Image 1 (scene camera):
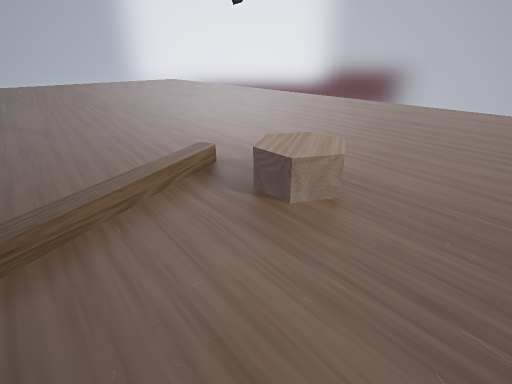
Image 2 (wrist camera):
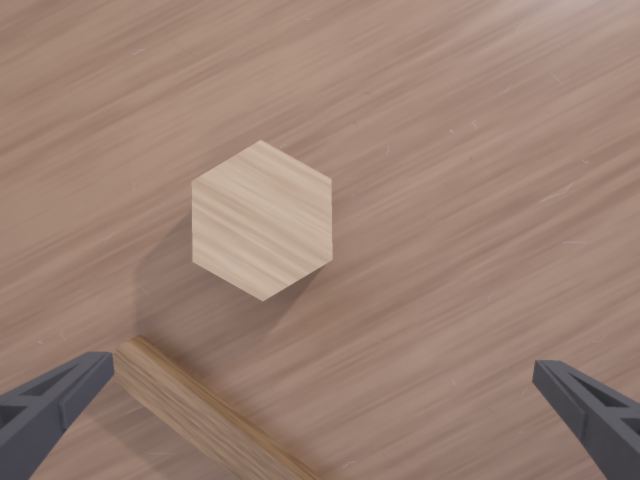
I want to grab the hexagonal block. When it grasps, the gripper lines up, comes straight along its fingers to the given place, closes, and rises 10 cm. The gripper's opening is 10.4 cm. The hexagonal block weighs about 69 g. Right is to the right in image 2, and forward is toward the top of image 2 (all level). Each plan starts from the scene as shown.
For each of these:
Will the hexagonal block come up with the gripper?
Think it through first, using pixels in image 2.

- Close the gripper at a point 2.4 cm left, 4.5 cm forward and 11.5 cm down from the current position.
Open fingertips: (174, 213) and (378, 216)
Their height above the table: 0.9 cm
Way in: clear.
The fingers overlap it by 2.5 cm from their tips.
Width at the pads: 6.3 cm
Once gripped, the pads press on it head-on.
Weight: about 69 g
Center of mass: (266, 222)
The pads can hold that.
Answer: Yes

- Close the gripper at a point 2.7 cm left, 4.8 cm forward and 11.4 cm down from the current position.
Open fingertips: (169, 208) and (373, 211)
Their height above the table: 1.0 cm
Way in: clear.
The fingers overlap it by 2.4 cm from their tips.
Width at the pads: 6.3 cm
Once gripped, the pads press on it head-on.
Weight: about 69 g
Center of mass: (266, 222)
The pads can hold that.
Answer: Yes

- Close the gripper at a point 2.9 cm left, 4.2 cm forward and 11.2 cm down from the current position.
Open fingertips: (163, 220) and (370, 223)
Their height above the table: 1.2 cm
Way in: clear.
The fingers overlap it by 2.2 cm from their tips.
Width at the pads: 6.3 cm
Once gripped, the pads press on it head-on.
Weight: about 69 g
Center of mass: (266, 222)
The pads can hold that.
Answer: Yes

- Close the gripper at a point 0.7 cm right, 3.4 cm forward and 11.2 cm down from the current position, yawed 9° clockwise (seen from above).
Open fingertips: (236, 219) and (440, 254)
Their height above the table: 1.2 cm
Way in: a finger hits the hexagonal block at (214, 234).
Answer: No

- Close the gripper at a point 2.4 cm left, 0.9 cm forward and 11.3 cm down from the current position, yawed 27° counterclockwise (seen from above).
Open fingertips: (184, 330) and (369, 240)
Their height above the table: 1.1 cm
Way in: clear.
The fingers overlap it by 2.2 cm from their tips.
They only catch its edge, so the first finger pushes it aside.
Answer: No

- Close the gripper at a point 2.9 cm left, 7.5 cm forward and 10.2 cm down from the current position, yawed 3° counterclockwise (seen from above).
Open fingertips: (156, 156) and (371, 147)
Their height above the table: 2.1 cm
Way in: clear.
The fingers overlap it by 1.2 cm from their tips.
They meet a corner or a slope.
That's too steep for friction to hold.
Answer: No
